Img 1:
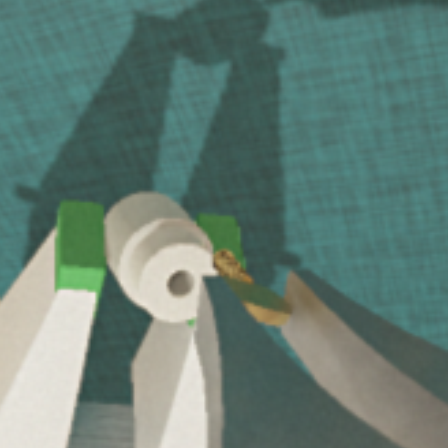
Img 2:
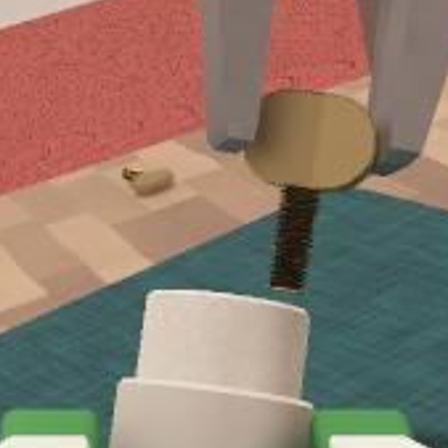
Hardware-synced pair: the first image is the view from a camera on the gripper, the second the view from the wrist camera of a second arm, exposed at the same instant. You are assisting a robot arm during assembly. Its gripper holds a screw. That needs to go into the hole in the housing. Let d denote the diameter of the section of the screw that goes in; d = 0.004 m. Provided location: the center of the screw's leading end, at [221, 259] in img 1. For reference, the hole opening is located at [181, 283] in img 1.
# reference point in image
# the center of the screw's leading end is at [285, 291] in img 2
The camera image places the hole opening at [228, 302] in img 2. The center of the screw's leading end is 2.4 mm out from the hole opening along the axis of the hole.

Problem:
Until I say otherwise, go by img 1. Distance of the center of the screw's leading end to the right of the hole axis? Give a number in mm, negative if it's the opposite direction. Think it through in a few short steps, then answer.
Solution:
Tip at [221, 259], hole at [181, 283]
Gap along the axis ≈ 2.4 mm
Pushed straight in, it lands at [216, 254]
Its miss has a component of 31.9 px to the right
Scale that way ≈ 5.47 px/mm
Offset = 31.9 / 5.47 = 5.8 mm
Answer: 5.8
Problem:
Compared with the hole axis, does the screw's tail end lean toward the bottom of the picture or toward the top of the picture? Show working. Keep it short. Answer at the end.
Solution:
Tip at [221, 259]
10 mm back along its center line: [243, 287]
If it were straight, that would be at [242, 283]
The difference has a component of 4.6 px toward the bottom of the picture
At about 5.87 px/mm, that's 4.6 / 5.87 = 0.8 mm
Its tail end leans asin(0.8 / 10) = 5° that way, so its tip points toward the top of the picture
Answer: down
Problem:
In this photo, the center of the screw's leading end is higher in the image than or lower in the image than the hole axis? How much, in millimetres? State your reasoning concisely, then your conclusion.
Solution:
Tip at [221, 259], hole at [181, 283]
Gap along the axis ≈ 2.4 mm
Pushed straight in, it lands at [216, 254]
Its miss has a component of 28.7 px toward the top of the picture
Scale that way ≈ 5.48 px/mm
Offset = 28.7 / 5.48 = 5.2 mm
Answer: 5.2 mm higher
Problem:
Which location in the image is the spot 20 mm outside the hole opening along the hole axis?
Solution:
[221, 336]
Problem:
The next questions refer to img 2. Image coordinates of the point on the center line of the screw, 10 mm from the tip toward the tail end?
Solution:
[301, 187]
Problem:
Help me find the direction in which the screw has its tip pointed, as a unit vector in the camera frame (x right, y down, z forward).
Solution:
[-0.16, 0.99, -0.06]
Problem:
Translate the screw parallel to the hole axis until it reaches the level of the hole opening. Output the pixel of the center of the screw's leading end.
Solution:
[282, 316]
